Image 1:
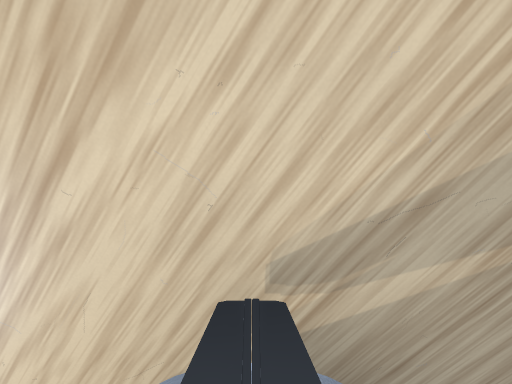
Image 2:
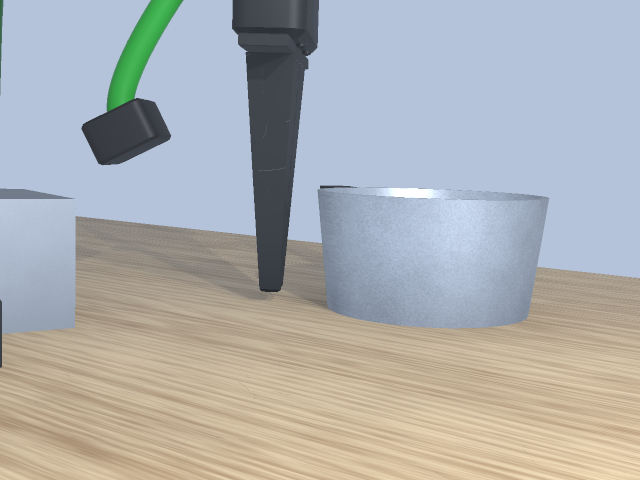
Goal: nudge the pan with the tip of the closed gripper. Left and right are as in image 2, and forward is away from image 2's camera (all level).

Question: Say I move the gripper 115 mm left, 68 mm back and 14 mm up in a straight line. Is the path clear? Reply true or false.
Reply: false
